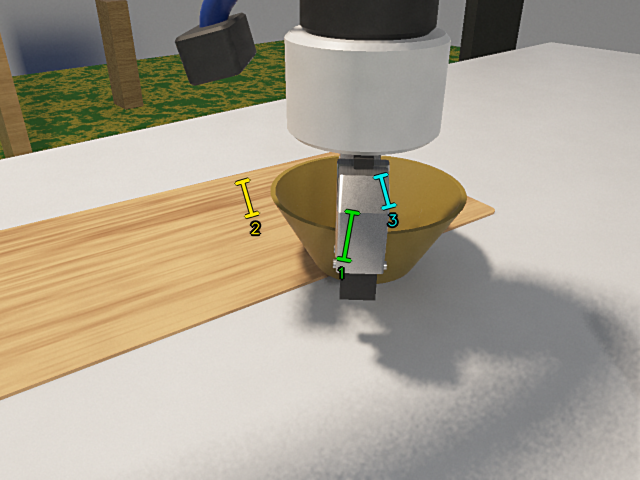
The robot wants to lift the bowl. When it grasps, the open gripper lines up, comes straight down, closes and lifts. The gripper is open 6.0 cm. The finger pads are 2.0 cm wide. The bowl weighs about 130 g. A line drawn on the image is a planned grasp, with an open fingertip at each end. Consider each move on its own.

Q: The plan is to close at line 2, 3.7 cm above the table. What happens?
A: The fingers miss it, and close on air.

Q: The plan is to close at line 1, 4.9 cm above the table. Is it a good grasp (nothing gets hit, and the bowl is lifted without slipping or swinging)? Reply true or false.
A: false
